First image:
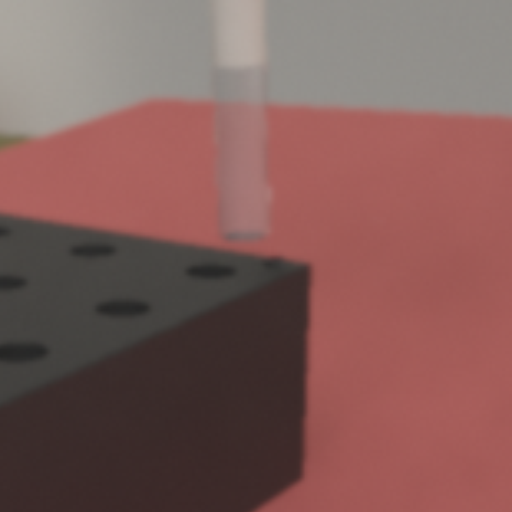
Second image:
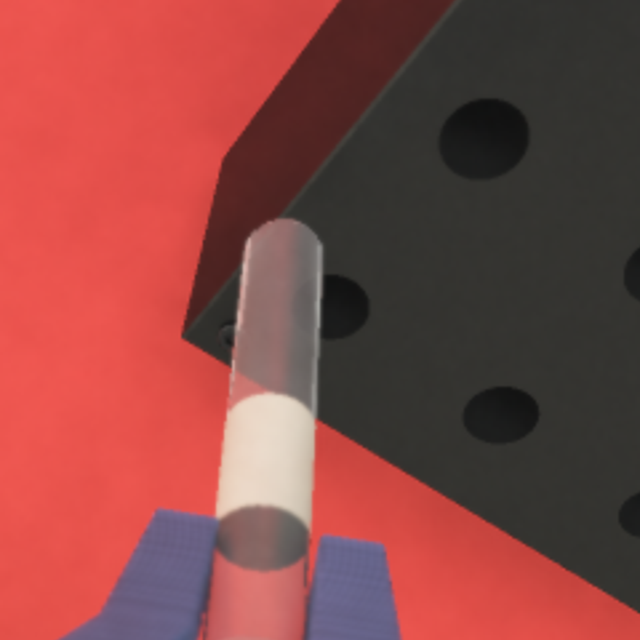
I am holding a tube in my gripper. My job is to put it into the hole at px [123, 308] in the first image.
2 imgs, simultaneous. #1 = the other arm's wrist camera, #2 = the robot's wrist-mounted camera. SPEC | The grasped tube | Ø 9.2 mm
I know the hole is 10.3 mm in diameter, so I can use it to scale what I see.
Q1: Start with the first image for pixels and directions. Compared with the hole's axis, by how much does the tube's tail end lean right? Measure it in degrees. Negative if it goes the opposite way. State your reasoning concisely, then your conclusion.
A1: Tip at (244, 236)
30 mm back along its center line: (239, 72)
If it were straight, that would be at (247, 72)
The difference has a component of 8.2 px left
At about 5.7 px/mm, that's 8.2 / 5.7 = 1.4 mm
Its tail end leans asin(1.4 / 30) = 3° that way, so its tip points right
Final answer: -3
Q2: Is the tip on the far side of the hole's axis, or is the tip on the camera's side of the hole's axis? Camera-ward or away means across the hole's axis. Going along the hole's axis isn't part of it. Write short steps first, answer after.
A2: The first image: tip at (244, 236), hole at (123, 308)
The second image: tip at (283, 249), hole at (483, 140)
Let g be the gap along the axis, d the offset away from the first image's camera, and s the offset to the right in the first image
s ≈ 22.0 mm
In the first image it looks 13.0 mm out along the axis: 0.95 g + 0.3 d - 0.01 s = 13.0
In the second image it looks 10.0 mm out along the axis: 0.48 g + 0.86 d - 0.13 s = 10.0
Solving: g = 11.2 mm, d = 8.7 mm
Final answer: far side
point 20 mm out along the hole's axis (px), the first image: (121, 201)
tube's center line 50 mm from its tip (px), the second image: (260, 560)
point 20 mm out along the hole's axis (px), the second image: (484, 236)
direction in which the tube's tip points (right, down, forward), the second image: [0.11, -0.76, 0.64]
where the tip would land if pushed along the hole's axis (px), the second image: (292, 198)
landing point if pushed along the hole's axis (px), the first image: (243, 294)
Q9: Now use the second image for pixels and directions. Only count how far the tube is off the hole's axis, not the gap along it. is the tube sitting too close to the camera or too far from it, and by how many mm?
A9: too far from the camera, 8.3 mm
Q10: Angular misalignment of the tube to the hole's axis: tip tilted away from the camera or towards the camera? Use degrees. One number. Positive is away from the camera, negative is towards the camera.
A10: -1
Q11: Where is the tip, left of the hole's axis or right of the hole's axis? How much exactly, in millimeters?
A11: left, 22.2 mm
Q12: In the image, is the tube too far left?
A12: Yes
